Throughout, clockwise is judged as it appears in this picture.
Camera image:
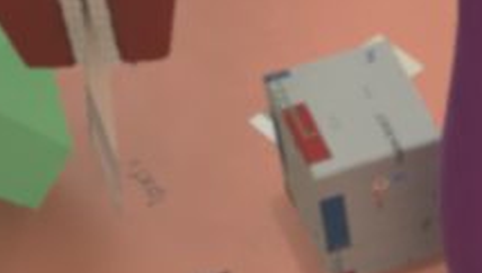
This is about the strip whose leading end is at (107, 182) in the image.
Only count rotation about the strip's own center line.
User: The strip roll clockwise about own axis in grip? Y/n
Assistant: no
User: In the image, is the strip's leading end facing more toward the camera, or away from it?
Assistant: toward
